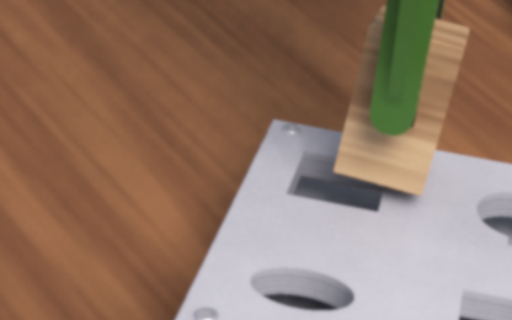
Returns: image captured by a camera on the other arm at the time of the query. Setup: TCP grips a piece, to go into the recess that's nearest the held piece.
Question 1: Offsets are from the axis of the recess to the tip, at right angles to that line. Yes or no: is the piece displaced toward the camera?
No
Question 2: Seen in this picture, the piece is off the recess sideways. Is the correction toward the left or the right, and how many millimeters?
Toward the left, 9.2 mm
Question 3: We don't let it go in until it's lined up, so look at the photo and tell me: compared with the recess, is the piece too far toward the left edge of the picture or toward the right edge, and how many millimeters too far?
Toward the right edge, 9.2 mm
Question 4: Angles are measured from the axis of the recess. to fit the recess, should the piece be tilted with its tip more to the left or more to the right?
right
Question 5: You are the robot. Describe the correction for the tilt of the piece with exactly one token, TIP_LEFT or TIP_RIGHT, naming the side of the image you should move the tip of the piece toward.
TIP_RIGHT
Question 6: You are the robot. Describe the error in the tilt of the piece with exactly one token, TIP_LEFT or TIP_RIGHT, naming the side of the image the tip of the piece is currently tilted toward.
TIP_LEFT
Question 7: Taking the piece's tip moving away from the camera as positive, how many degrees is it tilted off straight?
-8°
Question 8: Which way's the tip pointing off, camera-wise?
Toward the camera.
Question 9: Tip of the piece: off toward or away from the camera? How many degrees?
Toward, 8°
